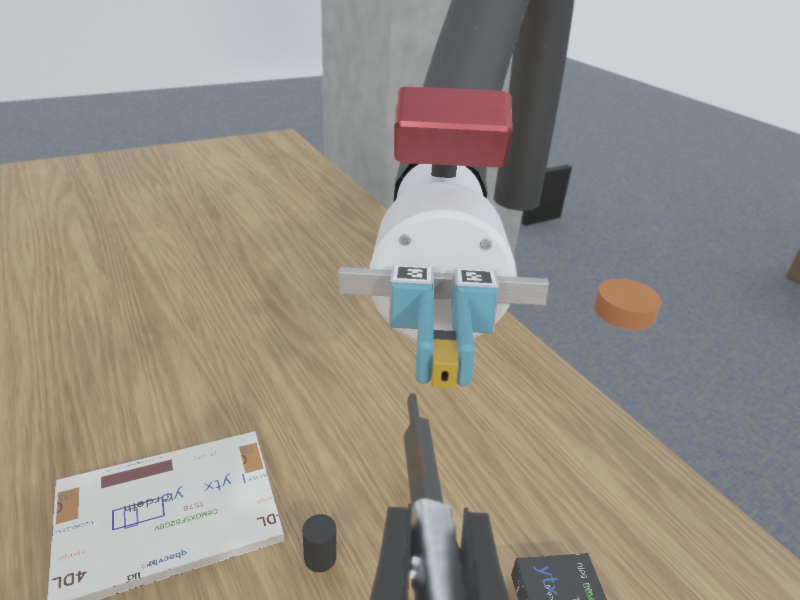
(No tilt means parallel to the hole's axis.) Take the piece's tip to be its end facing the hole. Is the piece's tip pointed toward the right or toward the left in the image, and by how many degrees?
Toward the left, 6.9°
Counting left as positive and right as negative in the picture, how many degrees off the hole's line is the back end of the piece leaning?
-6.9°
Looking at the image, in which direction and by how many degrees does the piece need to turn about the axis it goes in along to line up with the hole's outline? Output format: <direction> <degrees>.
counterclockwise 20.3
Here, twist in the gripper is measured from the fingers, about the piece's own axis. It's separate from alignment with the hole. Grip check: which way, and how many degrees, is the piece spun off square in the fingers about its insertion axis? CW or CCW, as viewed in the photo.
CW 20.4°
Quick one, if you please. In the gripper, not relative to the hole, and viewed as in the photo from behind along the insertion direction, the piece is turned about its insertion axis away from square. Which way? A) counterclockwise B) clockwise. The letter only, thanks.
B
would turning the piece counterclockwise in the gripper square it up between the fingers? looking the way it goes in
yes
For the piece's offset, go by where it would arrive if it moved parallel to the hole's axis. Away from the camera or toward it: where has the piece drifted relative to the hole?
Toward it
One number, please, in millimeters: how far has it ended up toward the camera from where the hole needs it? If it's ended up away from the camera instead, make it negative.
+0.8 mm
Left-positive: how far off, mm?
10.3 mm
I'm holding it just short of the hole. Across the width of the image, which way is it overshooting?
To the left.
